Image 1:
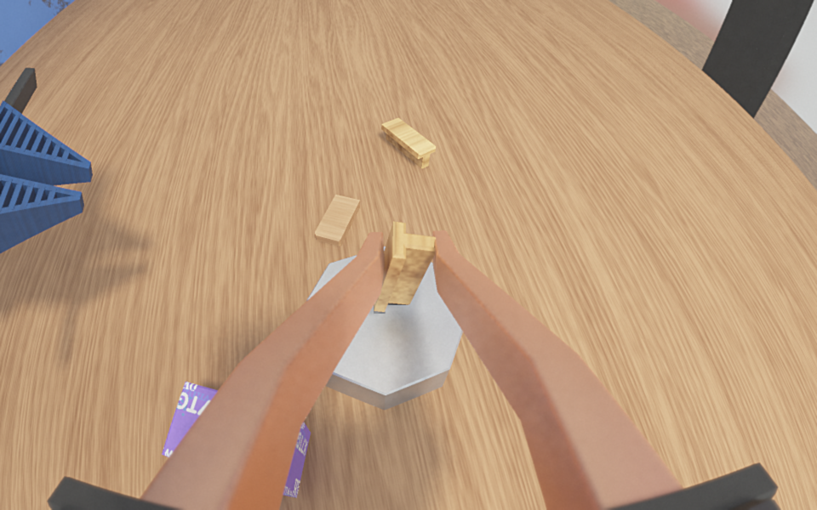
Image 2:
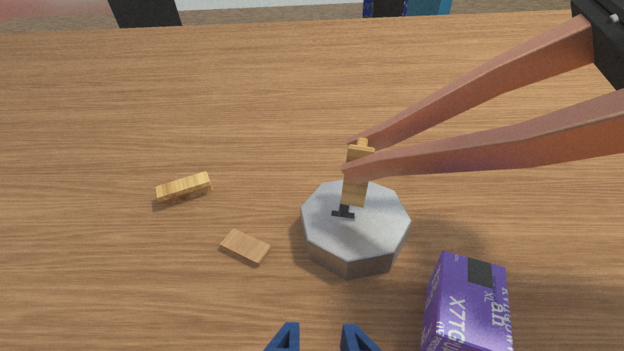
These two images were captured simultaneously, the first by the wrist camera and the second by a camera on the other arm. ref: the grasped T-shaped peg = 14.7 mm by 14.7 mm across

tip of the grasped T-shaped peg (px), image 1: [391, 297]
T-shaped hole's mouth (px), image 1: [391, 298]
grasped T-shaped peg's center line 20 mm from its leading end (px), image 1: [401, 273]
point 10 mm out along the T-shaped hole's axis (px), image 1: [391, 286]
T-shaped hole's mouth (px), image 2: [343, 208]
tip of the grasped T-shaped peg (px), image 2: [352, 199]
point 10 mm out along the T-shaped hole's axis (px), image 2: [344, 198]
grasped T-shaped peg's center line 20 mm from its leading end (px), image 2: [357, 174]
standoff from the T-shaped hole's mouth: 9.7 mm
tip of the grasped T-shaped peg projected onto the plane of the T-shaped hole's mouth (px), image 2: [352, 209]
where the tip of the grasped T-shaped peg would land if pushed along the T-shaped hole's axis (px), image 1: [390, 309]

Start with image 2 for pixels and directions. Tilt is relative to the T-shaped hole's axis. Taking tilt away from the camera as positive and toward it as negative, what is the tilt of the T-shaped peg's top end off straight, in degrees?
+8°

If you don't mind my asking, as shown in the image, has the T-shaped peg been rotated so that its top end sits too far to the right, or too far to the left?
Its top end sits 4° too far to the right.

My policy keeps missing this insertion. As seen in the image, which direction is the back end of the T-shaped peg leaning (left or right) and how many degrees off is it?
Right, 4 degrees

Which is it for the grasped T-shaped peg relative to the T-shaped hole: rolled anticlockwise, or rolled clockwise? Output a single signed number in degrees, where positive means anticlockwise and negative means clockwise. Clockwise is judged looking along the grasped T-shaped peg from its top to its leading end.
-1
